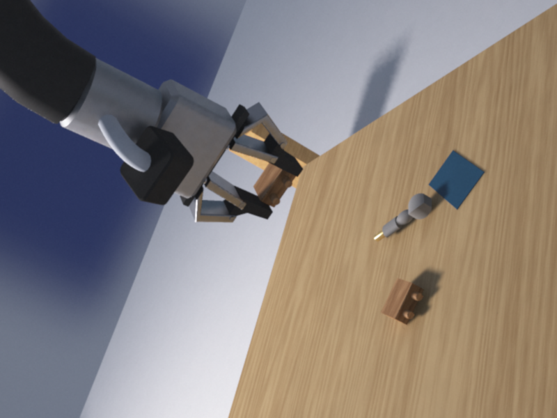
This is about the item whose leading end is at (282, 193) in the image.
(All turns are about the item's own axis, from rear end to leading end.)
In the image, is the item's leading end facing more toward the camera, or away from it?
Toward
